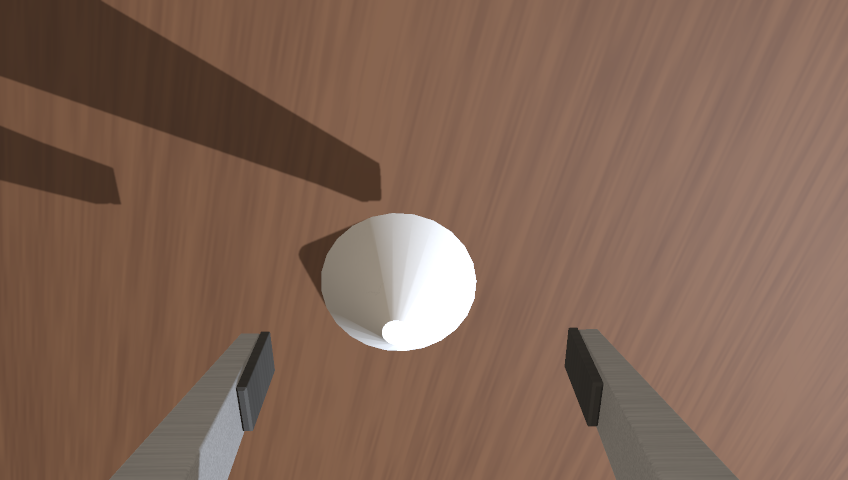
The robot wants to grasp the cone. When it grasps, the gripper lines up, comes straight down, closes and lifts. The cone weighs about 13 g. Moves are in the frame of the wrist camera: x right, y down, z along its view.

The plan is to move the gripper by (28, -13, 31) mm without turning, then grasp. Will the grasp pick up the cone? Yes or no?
No
